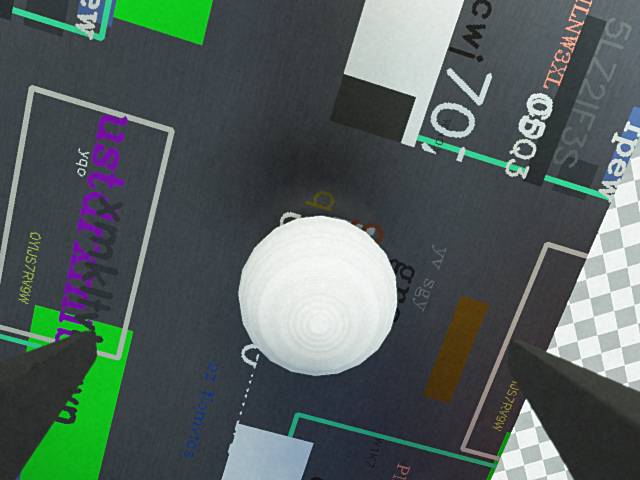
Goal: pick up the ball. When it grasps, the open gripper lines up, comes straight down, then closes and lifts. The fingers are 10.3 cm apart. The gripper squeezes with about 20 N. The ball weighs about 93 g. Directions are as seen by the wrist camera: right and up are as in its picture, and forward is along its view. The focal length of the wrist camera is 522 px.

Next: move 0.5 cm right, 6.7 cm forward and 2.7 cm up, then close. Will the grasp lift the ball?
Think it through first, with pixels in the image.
Open fingertips: (186, 235) and (459, 243)
Their height above the table: 5.3 cm
Way in: clear.
The fingers overlap it by 0.3 cm from their tips.
They meet a corner or a slope.
That's too steep for friction to hold.
Answer: No.

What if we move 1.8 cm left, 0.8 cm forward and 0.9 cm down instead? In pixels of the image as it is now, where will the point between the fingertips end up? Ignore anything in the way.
(236, 374)

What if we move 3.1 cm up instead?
(304, 223)
